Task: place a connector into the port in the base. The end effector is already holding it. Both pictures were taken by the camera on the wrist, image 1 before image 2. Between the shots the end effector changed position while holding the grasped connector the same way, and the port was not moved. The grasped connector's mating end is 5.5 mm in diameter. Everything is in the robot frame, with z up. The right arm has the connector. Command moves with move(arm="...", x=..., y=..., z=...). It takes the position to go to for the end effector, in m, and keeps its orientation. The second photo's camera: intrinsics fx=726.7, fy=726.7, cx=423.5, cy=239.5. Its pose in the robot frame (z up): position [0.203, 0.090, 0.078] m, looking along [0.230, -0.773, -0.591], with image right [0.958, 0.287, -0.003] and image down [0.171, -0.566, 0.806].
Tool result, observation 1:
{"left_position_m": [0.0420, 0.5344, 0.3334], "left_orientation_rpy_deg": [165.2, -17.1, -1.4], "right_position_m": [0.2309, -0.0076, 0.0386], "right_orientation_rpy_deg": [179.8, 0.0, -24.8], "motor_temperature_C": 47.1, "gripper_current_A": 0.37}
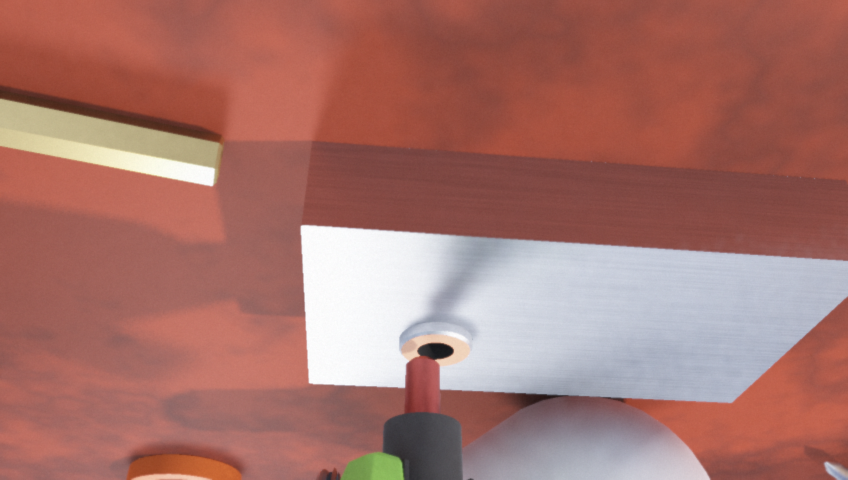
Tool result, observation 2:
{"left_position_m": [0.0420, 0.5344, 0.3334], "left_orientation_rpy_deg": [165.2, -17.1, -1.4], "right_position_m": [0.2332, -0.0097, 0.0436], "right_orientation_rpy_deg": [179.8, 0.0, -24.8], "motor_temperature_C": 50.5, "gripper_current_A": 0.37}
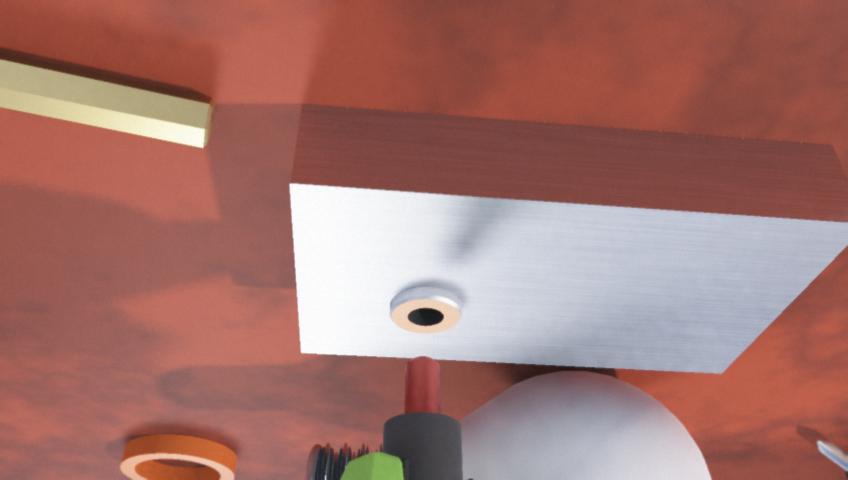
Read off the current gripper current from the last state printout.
0.37 A
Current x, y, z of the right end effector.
[0.2332, -0.0097, 0.0436]
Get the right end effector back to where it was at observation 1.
move(arm="right", x=0.2309, y=-0.0076, z=0.0386)
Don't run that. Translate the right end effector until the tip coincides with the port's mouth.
move(arm="right", x=0.2335, y=-0.0090, z=0.0357)
